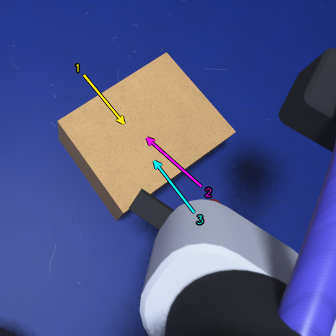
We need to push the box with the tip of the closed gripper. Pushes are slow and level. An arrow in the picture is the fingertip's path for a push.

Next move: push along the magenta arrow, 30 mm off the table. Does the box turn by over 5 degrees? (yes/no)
no
